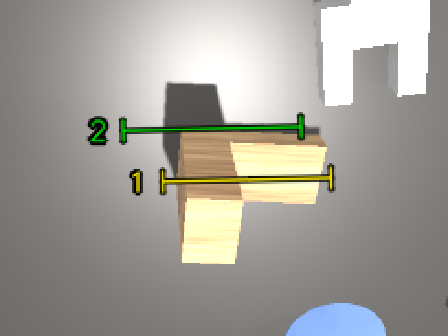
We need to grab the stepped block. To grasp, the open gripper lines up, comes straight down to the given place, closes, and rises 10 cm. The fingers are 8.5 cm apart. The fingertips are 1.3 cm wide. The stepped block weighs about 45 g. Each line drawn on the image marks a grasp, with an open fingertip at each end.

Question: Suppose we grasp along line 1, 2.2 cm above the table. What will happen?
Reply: It's held firmly, and lifts cleanly.
